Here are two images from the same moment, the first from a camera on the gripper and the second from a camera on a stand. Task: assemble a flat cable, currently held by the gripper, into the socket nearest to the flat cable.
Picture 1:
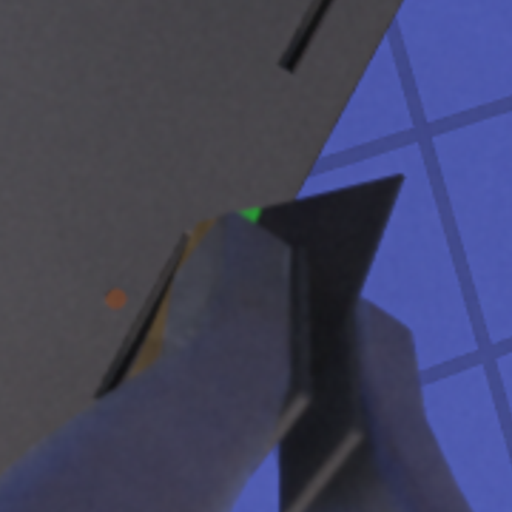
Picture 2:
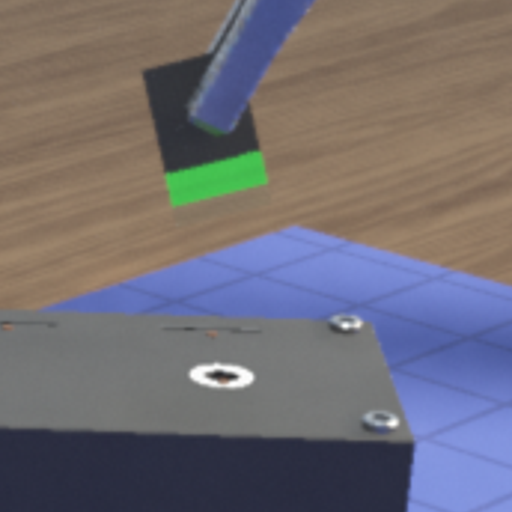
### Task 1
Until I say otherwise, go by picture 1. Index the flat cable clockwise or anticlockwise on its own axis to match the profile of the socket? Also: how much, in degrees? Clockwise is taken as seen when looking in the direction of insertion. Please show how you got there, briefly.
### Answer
Across its tip, its midline runs from (124, 401) to (200, 224)
Matched to the socket, that would run from (124, 401) to (200, 224)
So it's rolled about 0°
=> 0°
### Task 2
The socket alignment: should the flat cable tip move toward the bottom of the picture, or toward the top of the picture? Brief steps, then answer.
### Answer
Tip at (163, 311), socket at (148, 317)
Gap along the axis ≈ 23.8 mm
Pushed straight in, it lands at (105, 294)
Its miss has a component of 23.6 px toward the top of the picture
Scale that way ≈ 10.0 px/mm
Offset = 23.6 / 10.0 = 2.4 mm
=> down
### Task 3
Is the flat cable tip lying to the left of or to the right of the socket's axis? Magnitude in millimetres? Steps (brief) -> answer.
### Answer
Tip at (163, 311), socket at (148, 317)
Gap along the axis ≈ 23.8 mm
Pushed straight in, it lands at (105, 294)
Its miss has a component of 43.4 px to the left
Scale that way ≈ 9.8 px/mm
Offset = 43.4 / 9.8 = 4.4 mm
=> left, 4.4 mm
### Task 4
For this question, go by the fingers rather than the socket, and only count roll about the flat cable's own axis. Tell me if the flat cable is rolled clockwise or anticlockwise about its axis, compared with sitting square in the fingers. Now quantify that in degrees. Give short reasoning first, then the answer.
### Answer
Across its tip, its midline runs from (124, 401) to (200, 224)
Square in the fingers, that would run from (114, 395) to (209, 231)
So it's rolled about 7° anticlockwise
=> anticlockwise, 7°
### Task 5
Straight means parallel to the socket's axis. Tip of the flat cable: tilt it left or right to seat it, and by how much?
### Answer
Right by 17°
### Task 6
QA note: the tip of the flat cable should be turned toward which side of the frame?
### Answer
Right
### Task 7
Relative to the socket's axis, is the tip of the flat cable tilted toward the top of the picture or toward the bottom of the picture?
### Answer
down
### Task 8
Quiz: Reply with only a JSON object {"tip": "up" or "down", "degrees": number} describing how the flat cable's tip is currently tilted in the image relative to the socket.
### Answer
{"tip": "down", "degrees": 9}
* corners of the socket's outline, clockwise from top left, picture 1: (186, 232), (199, 240), (110, 403), (96, 395)
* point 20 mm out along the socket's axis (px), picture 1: (200, 333)
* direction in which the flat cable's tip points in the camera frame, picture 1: [-0.60, 0.18, 0.78]
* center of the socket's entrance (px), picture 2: (210, 328)
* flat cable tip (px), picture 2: (224, 215)
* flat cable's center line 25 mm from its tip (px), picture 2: (194, 83)
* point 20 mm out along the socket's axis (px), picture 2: (219, 227)
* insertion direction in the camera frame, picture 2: [0.00, 0.90, 0.43]
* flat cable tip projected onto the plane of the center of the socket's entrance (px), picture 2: (213, 337)
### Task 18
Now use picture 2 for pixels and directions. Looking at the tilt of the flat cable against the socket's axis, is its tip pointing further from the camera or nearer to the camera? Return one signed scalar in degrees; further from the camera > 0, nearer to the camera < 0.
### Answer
-9
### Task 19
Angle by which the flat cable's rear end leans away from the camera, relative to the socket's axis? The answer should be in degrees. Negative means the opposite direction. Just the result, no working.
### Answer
9
